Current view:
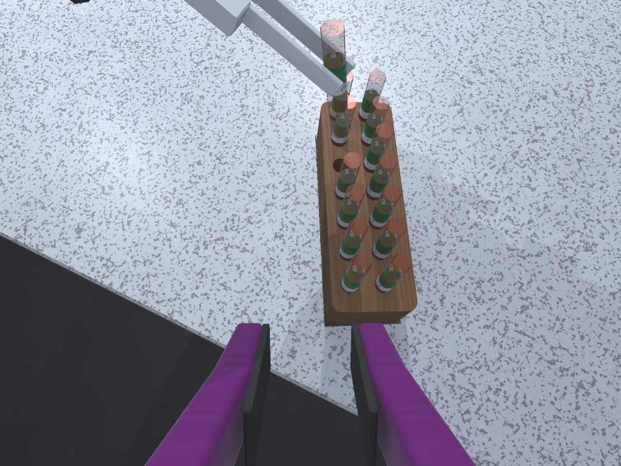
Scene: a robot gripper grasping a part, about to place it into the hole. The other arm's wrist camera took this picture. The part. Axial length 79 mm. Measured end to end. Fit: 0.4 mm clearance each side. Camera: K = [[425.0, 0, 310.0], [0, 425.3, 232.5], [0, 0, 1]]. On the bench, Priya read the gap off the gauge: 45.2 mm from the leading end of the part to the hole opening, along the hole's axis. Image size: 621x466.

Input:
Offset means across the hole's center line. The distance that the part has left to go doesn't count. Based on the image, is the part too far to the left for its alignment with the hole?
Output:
Yes
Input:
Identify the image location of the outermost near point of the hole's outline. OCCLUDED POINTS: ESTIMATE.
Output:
(339,172)
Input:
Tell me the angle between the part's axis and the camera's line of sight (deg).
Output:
38
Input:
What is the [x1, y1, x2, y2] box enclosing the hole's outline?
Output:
[332, 158, 349, 172]
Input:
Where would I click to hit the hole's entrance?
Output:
(340,165)
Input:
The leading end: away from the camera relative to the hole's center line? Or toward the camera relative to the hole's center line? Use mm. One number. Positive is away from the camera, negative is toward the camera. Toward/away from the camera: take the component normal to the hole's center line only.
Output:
-4.7
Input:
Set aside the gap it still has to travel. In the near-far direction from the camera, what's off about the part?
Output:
It's too near the camera.
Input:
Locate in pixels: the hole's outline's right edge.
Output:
(349,167)
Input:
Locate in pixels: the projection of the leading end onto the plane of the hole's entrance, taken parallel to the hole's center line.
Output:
(331,168)
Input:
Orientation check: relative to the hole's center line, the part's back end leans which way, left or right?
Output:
left
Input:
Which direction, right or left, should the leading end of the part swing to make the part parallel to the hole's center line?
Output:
left
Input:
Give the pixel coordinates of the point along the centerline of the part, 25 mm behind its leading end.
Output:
(337,105)
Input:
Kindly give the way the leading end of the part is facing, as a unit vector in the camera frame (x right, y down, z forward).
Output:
[0.11, 0.42, 0.90]
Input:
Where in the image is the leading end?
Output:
(339,132)
